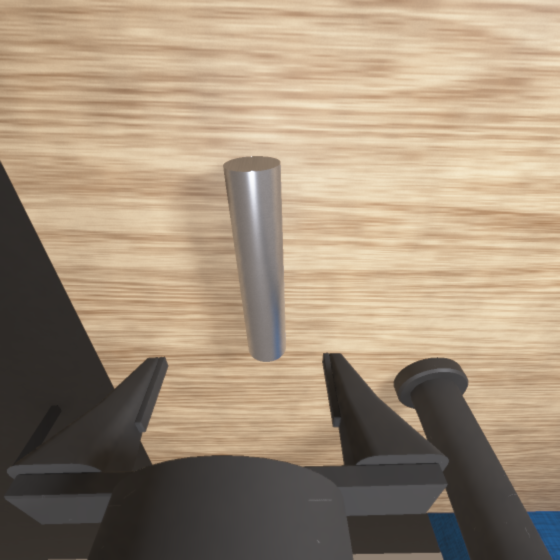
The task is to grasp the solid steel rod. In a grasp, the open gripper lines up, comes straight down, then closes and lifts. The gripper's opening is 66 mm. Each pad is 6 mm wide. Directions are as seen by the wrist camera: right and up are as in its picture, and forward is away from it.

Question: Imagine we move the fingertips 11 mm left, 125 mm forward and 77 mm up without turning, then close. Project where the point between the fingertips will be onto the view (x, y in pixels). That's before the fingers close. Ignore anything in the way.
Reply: [249, 228]

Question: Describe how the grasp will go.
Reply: It swings in the fingers, since they grip too far from its center of mass.

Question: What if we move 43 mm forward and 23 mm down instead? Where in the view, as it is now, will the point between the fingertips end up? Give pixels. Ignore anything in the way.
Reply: [253, 379]

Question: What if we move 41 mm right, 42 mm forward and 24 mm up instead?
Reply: [325, 296]

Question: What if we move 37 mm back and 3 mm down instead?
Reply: [230, 400]
